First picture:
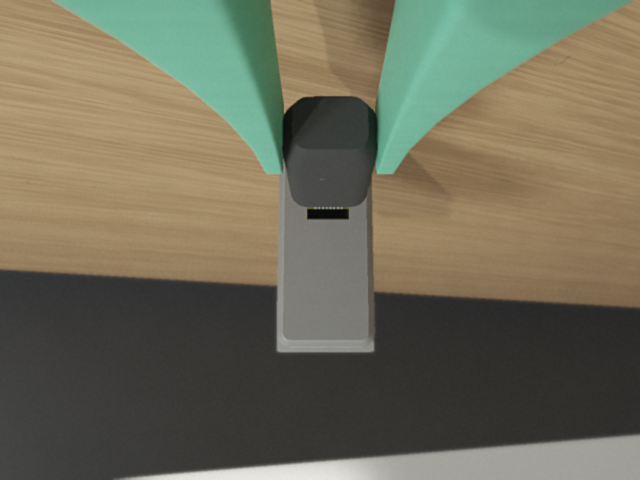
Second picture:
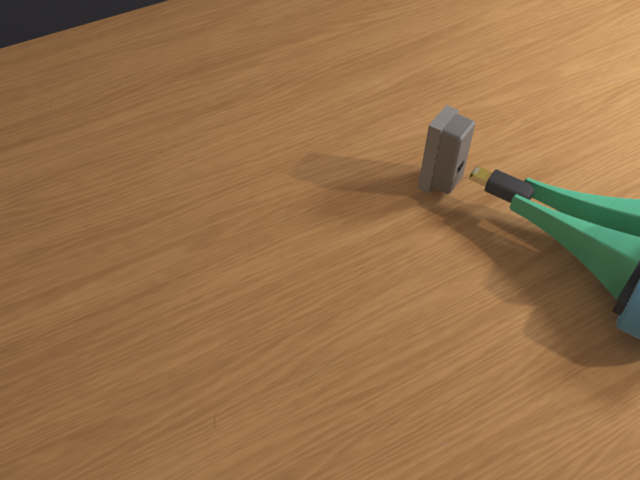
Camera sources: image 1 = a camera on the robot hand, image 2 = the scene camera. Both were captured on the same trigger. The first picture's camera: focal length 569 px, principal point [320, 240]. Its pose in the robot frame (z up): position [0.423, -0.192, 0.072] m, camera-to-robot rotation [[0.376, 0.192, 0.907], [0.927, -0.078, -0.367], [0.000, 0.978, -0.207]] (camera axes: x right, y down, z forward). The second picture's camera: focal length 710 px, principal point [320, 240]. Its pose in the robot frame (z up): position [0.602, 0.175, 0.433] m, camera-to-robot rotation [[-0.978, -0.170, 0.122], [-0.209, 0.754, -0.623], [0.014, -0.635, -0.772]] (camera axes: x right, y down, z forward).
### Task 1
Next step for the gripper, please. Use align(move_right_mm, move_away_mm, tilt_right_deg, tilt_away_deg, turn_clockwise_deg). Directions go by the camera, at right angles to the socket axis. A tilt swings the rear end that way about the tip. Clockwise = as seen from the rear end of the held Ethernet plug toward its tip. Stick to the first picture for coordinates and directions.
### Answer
align(0.0, 0.1, 0, 0, 0)
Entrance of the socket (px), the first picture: [328, 207]
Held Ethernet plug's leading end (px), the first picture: [328, 197]
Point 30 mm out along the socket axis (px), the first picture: [329, 174]
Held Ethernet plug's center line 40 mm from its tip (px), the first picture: [329, 141]
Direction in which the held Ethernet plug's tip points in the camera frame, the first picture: [0.01, 0.21, 0.98]
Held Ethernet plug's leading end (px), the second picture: [472, 172]
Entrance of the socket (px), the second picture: [460, 166]
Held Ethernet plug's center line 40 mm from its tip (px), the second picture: [519, 193]
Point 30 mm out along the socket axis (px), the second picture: [494, 182]
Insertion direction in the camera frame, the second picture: [-0.83, -0.44, 0.35]
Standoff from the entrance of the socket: 11.1 mm
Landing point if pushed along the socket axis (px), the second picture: [460, 166]
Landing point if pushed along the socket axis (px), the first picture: [328, 208]
